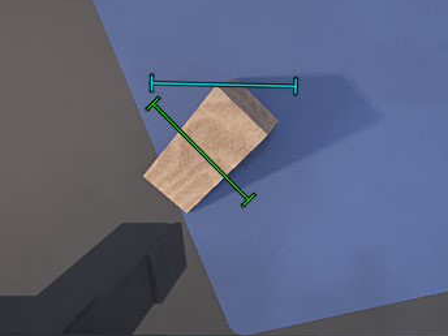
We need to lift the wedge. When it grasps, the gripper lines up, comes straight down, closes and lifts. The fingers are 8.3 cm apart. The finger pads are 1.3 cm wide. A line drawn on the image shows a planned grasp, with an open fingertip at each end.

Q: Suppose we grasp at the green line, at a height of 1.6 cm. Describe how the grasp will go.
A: It's held firmly, and lifts cleanly.
